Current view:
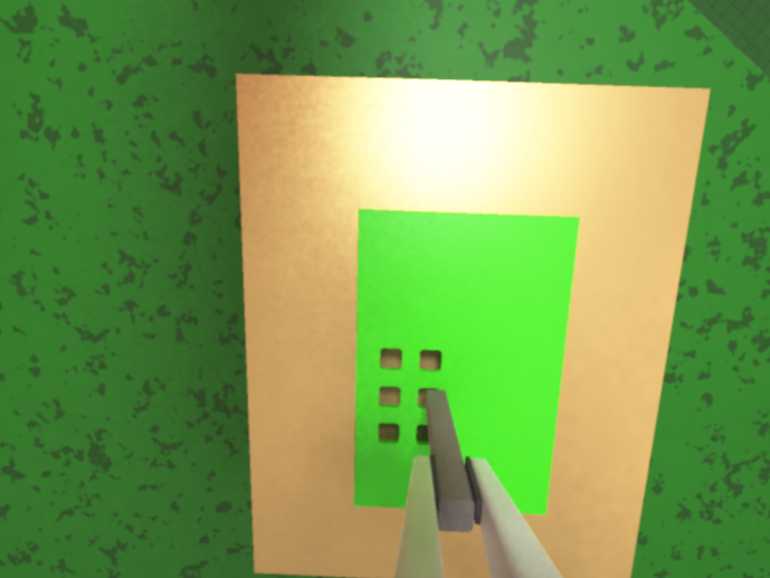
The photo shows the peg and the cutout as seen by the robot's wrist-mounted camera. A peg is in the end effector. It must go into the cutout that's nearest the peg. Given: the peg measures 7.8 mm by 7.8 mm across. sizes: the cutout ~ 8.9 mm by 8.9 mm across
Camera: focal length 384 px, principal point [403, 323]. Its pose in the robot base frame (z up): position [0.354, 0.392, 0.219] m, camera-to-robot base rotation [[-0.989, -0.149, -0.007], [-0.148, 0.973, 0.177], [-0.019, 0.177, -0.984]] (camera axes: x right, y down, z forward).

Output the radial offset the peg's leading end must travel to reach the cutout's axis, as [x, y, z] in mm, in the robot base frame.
[2.4, 1.3, 0.0]

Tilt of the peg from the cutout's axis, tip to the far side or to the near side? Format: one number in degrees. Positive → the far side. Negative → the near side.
+0.1

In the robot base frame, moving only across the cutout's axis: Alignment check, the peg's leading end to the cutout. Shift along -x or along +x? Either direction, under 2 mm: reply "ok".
+x
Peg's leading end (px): [435, 399]
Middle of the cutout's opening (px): [428, 398]
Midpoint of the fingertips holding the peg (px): [449, 465]
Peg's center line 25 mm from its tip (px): [440, 426]
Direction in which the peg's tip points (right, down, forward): [0.02, -0.17, 0.98]
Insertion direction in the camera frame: [0.02, -0.18, 0.98]
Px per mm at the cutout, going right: 2.5
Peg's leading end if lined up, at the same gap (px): [429, 401]
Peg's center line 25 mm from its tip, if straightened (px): [440, 427]
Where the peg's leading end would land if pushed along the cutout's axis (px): [435, 396]
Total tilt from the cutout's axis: 0.1°
